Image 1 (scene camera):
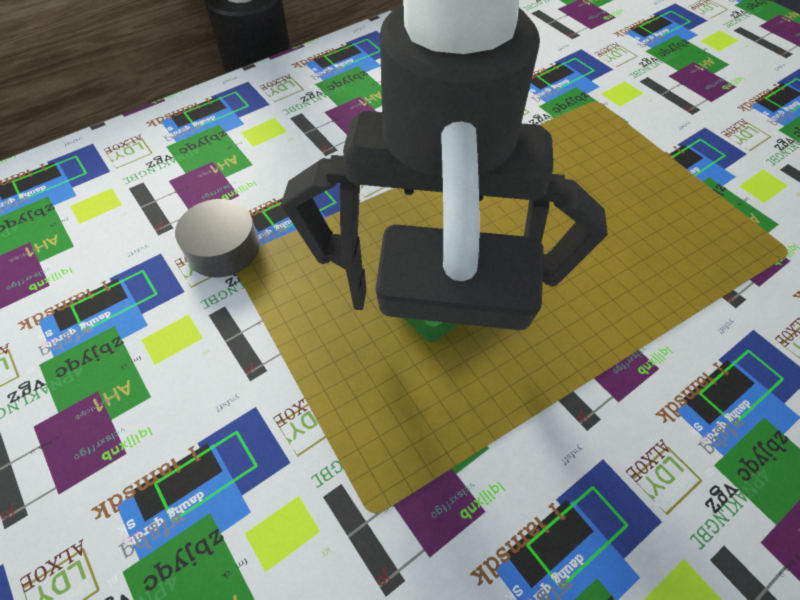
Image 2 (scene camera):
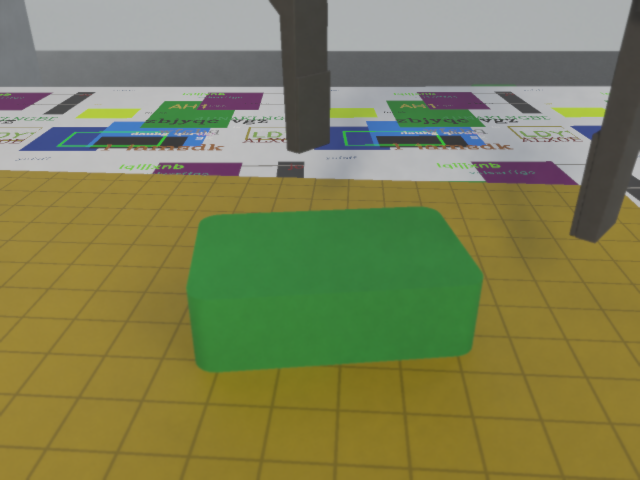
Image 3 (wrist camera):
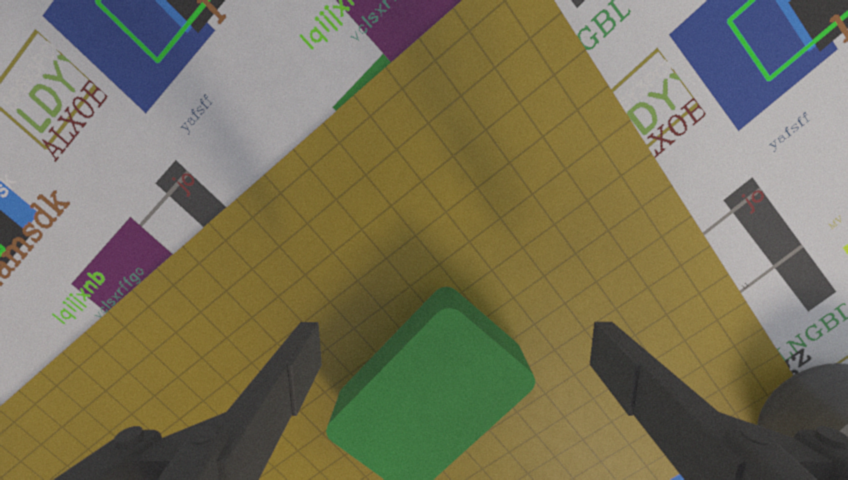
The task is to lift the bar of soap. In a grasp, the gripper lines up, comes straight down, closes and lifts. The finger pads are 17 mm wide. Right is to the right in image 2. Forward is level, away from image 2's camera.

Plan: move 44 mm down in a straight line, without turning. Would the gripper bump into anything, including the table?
Yes
